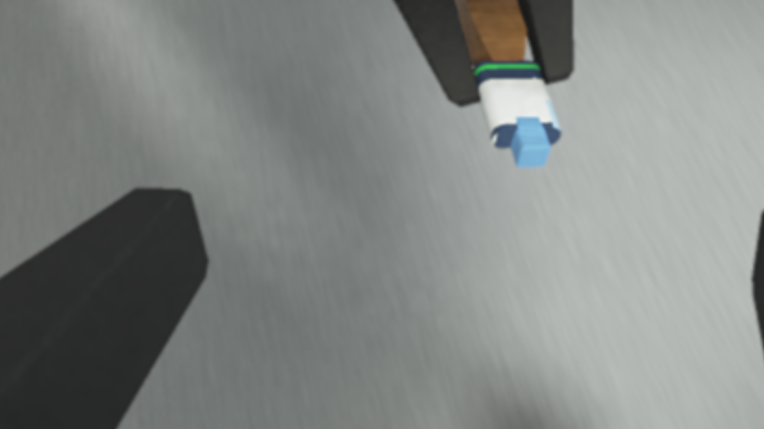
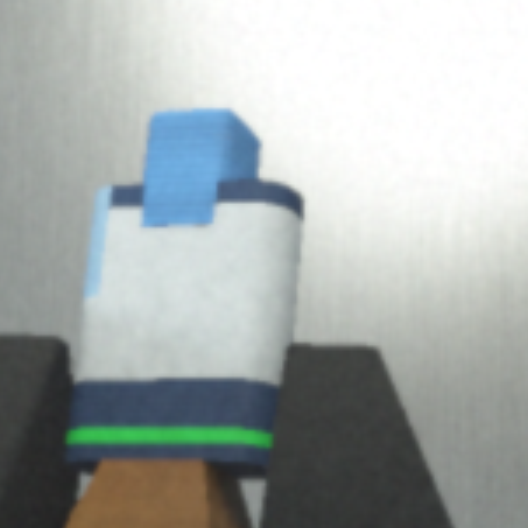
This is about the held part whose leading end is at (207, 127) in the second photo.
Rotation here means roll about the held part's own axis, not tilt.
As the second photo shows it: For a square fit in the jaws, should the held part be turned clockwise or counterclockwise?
Clockwise

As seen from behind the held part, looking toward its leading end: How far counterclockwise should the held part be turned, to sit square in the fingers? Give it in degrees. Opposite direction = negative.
-17

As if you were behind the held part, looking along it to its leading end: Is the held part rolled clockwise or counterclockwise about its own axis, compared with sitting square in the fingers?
Counterclockwise

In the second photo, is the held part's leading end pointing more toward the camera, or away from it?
Away
